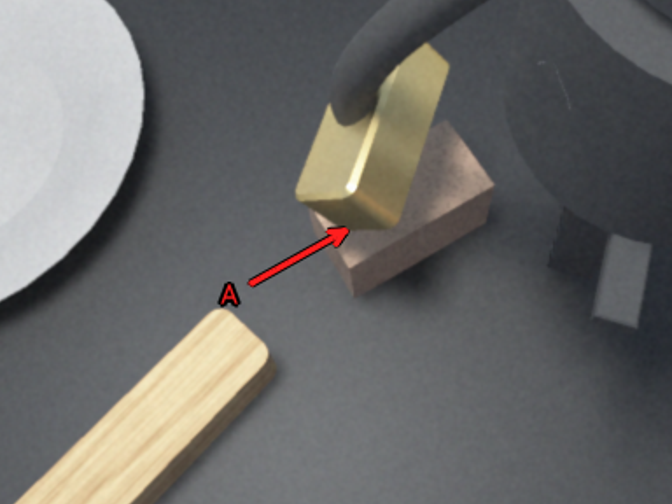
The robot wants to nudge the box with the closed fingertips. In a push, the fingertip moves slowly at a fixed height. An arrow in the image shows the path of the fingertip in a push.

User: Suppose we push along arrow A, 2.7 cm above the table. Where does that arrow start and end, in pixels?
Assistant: From [251, 283] to [344, 231]

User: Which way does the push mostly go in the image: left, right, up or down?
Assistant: right

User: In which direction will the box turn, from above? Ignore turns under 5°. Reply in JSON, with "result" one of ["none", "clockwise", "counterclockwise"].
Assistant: {"result": "none"}
